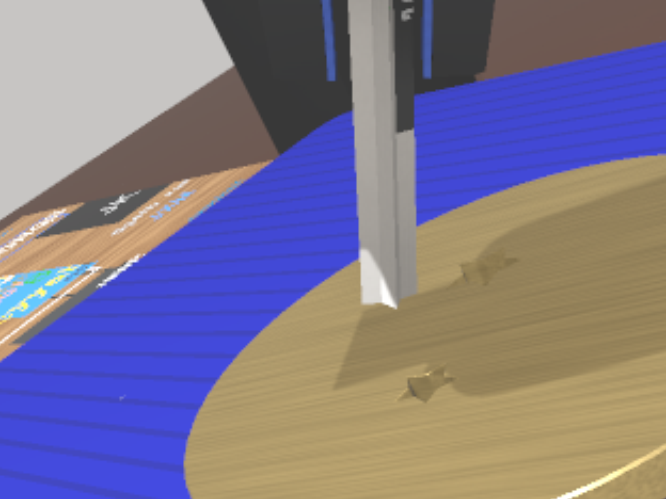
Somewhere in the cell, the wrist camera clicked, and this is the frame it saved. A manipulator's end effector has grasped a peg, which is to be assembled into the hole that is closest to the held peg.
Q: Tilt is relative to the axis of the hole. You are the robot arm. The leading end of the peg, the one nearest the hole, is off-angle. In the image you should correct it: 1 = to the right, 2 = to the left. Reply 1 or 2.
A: 1

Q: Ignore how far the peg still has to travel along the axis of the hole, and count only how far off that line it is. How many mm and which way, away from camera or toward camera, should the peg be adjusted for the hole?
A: 2.5 mm away from the camera.

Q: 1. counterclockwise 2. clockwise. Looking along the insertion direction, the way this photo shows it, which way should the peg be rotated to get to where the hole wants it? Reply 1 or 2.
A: 2

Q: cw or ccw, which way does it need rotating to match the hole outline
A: cw

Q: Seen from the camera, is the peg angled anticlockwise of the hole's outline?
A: Yes

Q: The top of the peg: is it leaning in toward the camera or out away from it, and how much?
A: In toward the camera, 11 degrees

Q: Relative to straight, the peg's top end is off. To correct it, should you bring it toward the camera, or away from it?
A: away
